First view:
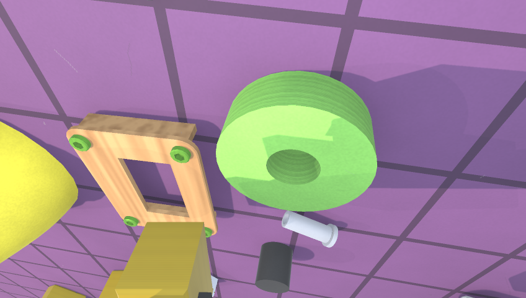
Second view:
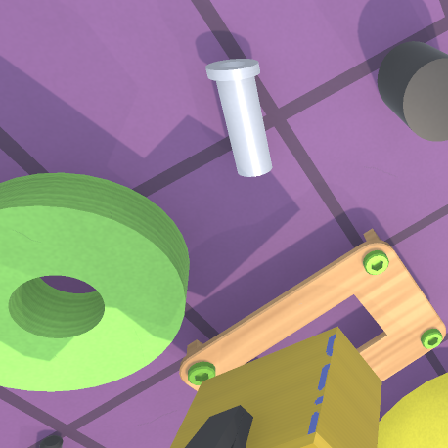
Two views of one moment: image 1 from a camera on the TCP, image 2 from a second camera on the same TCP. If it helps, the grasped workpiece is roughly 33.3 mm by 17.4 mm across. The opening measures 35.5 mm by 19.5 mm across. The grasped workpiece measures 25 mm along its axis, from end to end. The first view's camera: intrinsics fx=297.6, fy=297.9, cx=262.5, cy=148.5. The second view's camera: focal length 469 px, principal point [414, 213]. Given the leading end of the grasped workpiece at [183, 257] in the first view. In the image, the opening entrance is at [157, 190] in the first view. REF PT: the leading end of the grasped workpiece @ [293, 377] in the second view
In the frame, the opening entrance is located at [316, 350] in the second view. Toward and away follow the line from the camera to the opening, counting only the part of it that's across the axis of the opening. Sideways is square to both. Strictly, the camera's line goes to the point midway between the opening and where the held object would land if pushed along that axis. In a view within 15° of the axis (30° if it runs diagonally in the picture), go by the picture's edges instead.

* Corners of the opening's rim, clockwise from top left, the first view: [117, 157], [170, 164], [189, 217], [146, 211]
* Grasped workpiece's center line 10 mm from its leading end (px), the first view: [175, 283]
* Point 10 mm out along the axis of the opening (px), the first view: [146, 212]
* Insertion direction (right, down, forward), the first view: [0.16, -0.72, 0.68]
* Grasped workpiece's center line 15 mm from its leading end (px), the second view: [274, 443]
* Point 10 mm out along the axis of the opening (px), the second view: [322, 378]
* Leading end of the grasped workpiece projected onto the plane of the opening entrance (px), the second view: [282, 307]
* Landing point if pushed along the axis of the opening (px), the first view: [203, 199]
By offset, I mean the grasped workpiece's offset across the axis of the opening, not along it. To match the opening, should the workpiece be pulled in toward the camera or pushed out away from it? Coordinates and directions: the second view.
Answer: Pushed out
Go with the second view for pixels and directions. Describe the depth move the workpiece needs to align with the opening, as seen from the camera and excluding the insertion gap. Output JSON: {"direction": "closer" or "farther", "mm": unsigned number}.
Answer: {"direction": "farther", "mm": 17}
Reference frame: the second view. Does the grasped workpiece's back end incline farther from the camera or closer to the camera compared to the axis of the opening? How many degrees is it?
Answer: Closer, 1 deg
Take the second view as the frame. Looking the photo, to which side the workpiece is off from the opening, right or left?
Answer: Left
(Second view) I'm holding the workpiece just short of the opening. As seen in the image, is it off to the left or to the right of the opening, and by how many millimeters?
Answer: To the left, 6 mm
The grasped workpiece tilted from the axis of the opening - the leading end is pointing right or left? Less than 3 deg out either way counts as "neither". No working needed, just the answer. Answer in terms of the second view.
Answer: Right
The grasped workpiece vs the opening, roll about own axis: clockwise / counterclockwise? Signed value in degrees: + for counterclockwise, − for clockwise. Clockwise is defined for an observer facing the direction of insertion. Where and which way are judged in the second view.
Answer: +1
